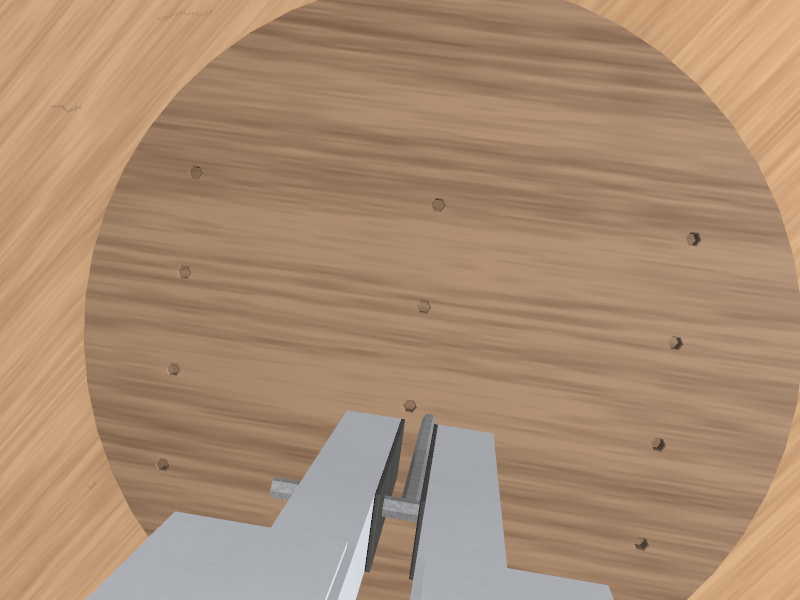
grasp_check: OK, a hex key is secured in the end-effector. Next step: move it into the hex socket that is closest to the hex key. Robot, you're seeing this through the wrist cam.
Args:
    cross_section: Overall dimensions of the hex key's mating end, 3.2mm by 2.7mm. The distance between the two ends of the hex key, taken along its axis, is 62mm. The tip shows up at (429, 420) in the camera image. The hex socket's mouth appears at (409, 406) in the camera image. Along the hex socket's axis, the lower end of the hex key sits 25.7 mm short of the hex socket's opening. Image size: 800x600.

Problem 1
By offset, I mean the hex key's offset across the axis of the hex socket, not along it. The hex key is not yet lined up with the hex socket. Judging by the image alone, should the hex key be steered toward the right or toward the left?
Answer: Toward the left
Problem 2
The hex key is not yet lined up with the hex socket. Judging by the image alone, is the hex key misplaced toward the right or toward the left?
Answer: Toward the right
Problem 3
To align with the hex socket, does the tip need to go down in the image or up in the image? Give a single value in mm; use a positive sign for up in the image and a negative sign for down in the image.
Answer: -2.3
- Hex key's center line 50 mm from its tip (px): (413, 488)
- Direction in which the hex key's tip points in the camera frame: [0.09, -0.07, 0.99]
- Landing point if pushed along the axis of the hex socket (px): (434, 398)
